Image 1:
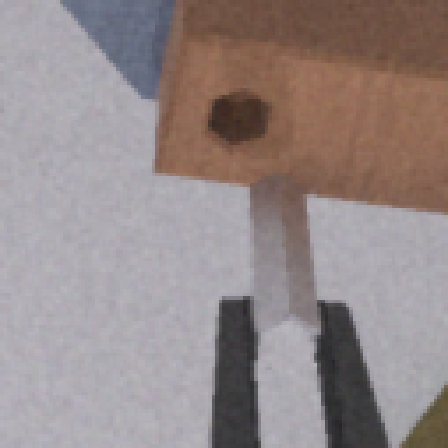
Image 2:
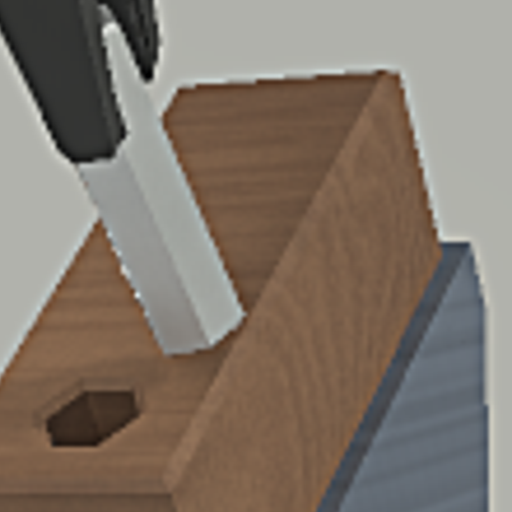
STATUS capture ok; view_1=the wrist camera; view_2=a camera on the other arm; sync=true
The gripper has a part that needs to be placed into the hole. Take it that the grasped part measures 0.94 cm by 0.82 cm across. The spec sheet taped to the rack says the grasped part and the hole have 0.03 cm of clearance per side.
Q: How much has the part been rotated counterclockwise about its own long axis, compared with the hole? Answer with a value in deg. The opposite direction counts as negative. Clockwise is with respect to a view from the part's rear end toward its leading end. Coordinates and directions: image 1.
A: 7

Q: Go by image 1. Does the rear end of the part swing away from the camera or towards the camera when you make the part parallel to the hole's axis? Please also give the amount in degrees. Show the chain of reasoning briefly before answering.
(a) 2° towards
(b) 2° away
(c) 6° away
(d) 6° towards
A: Leading end at [275, 197]
30 mm back along its center line: [285, 335]
If it were straight, that would be at [290, 355]
The difference has a component of 19.3 px towards the camera
At about 6.1 px/mm, that's 19.3 / 6.1 = 3.2 mm
Its rear end leans asin(3.2 / 30) = 6° that way, so its leading end points away from the camera
Final answer: c

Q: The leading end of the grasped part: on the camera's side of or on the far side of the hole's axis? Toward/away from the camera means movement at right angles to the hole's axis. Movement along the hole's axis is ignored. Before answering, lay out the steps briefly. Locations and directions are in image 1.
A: Image 1: leading end at [275, 197], hole at [239, 120]
Image 2: leading end at [200, 328], hole at [89, 411]
Let g be the gap along the axis, d the offset away from image 1's camera, and s the offset to the right in image 1
s ≈ 4.5 mm
In image 1 it looks 11.4 mm out along the axis: 0.59 g + 0.81 d - 0.02 s = 11.4
In image 2 it looks 3.6 mm out along the axis: 0.84 g - 0.16 d + 0.51 s = 3.6
Solving: g = 3.7 mm, d = 11.5 mm
Final answer: Far side

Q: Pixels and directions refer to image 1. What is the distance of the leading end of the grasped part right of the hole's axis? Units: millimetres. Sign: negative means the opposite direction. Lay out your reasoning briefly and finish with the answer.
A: Leading end at [275, 197], hole at [239, 120]
Gap along the axis ≈ 3.8 mm
Pushed straight in, it lands at [274, 181]
Its miss has a component of 29.7 px right
Scale that way ≈ 6.63 px/mm
Offset = 29.7 / 6.63 = 4.5 mm
Final answer: 4.5

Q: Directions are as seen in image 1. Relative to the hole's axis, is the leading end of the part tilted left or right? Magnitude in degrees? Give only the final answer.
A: 1° right

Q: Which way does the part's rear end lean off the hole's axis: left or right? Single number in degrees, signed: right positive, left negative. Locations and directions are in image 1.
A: -1

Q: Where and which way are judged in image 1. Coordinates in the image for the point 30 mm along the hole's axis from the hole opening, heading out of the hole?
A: [248, 265]

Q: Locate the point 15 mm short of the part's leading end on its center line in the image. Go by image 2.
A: [141, 197]

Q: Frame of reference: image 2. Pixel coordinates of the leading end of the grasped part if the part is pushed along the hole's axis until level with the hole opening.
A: [210, 361]

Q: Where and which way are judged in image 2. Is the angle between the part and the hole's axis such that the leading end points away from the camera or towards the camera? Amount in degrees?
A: 1° towards

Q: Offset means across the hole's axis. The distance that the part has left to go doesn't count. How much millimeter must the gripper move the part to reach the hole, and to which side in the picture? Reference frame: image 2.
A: 12.2 mm to the left

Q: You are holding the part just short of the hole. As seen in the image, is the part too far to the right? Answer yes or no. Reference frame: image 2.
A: Yes
